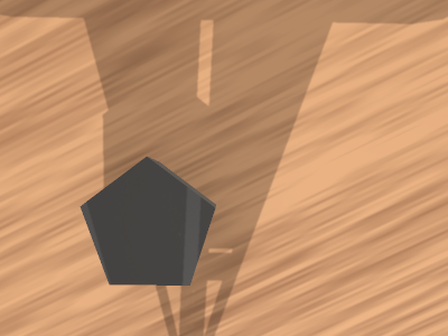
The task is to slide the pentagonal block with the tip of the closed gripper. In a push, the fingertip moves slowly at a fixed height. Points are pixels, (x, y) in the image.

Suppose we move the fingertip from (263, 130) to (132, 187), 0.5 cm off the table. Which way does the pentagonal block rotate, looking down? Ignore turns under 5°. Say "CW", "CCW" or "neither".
CCW
